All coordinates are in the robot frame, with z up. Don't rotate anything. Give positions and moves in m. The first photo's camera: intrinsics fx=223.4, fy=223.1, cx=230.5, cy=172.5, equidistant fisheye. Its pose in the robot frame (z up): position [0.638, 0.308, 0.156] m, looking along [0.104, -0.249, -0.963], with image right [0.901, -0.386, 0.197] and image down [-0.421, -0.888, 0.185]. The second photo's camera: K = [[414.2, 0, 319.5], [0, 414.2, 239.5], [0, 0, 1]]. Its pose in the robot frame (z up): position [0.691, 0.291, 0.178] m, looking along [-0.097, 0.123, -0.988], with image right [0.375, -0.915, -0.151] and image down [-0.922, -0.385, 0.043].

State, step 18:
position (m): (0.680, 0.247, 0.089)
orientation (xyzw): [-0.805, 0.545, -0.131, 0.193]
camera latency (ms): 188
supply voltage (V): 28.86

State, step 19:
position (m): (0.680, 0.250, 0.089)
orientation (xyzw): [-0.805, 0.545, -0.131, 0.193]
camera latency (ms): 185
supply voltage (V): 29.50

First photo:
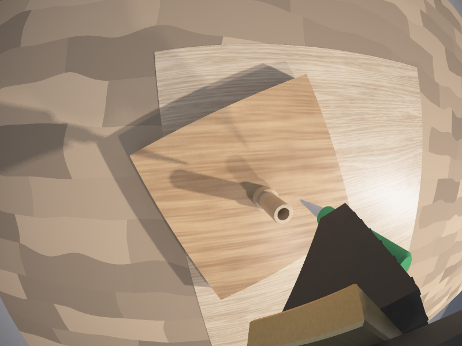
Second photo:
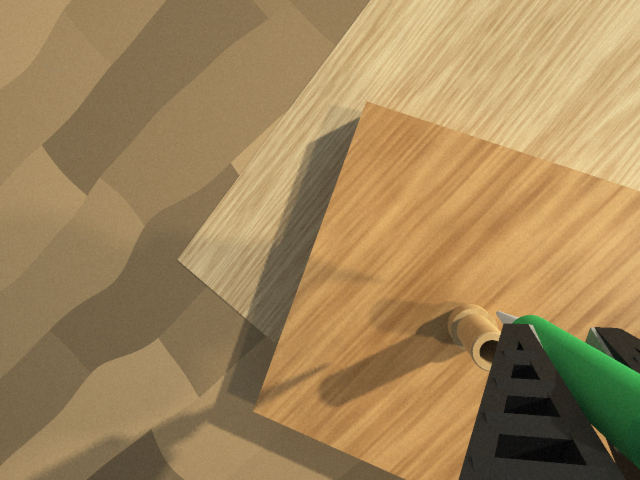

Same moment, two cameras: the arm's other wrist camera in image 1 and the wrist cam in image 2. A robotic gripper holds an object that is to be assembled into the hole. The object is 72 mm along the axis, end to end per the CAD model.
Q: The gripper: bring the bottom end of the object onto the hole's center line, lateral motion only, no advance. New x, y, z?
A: (0.668, 0.246, 0.089)

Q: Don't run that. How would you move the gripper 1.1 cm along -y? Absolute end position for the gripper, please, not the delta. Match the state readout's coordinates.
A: (0.680, 0.239, 0.089)
